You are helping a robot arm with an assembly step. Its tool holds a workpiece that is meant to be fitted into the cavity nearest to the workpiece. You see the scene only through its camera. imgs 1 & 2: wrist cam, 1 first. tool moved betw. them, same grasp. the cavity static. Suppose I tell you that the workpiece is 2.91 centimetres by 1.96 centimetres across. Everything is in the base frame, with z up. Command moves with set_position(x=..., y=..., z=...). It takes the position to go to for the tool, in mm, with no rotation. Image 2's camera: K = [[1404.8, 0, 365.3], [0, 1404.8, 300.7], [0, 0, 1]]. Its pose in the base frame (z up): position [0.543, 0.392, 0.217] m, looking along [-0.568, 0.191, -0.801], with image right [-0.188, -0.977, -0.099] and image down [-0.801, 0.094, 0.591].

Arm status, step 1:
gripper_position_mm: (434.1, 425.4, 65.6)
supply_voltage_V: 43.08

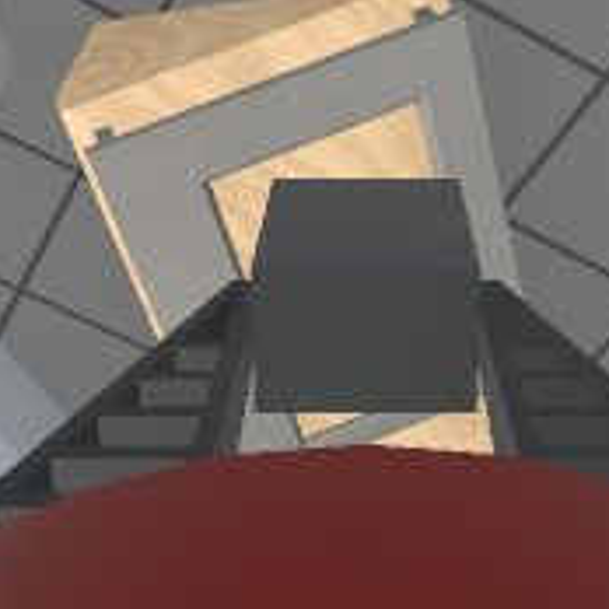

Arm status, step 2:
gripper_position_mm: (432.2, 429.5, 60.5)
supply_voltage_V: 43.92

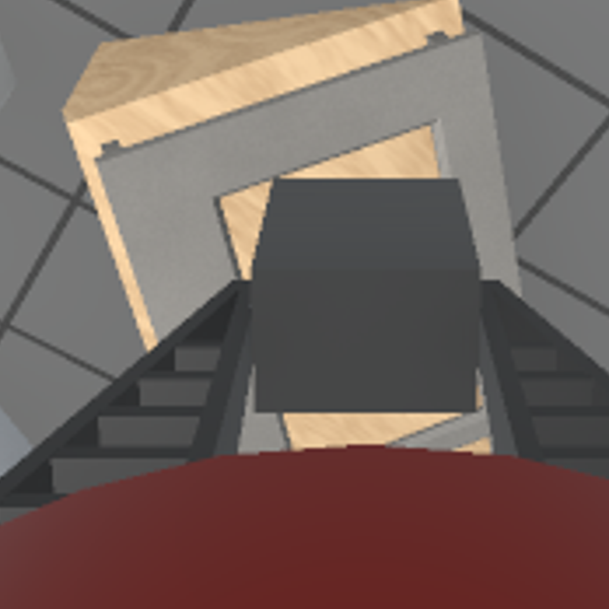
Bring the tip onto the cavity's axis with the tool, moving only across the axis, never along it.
set_position(x=428.6, y=430.4, z=60.9)

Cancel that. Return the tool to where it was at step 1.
set_position(x=434.1, y=425.4, z=65.6)

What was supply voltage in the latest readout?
43.92 V

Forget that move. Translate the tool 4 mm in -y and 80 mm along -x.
set_position(x=352.2, y=425.5, z=60.5)
